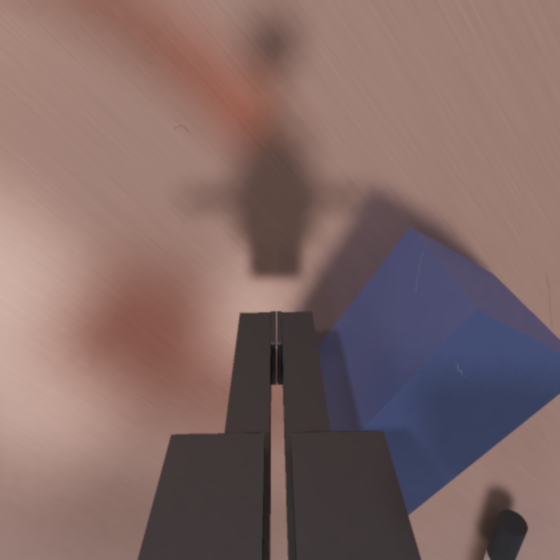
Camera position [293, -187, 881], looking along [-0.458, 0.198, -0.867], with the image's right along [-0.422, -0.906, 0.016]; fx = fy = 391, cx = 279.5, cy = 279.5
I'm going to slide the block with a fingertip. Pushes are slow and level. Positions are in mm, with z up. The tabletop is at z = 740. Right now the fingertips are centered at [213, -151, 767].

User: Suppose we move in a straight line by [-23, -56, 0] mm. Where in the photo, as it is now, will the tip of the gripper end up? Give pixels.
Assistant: [441, 322]

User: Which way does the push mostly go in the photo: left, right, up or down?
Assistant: right

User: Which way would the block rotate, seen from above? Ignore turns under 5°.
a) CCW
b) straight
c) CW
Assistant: c

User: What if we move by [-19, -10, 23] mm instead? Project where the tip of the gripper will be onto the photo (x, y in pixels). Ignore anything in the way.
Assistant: [329, 404]
